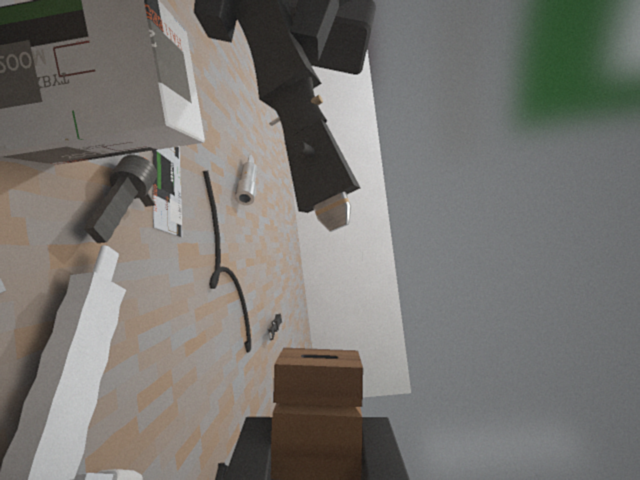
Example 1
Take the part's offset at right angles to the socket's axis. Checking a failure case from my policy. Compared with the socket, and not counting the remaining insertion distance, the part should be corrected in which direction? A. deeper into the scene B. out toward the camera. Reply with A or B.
A

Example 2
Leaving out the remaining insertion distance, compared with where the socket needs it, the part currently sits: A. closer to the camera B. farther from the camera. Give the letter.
A

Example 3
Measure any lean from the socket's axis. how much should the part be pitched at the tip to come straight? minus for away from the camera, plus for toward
-5.3°

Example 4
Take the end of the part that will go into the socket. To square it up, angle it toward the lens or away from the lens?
Away from the lens

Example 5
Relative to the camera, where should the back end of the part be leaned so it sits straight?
Toward the camera

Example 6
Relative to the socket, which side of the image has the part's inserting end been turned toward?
Right

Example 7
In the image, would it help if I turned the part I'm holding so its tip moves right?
No

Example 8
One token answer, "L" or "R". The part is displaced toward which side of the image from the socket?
R
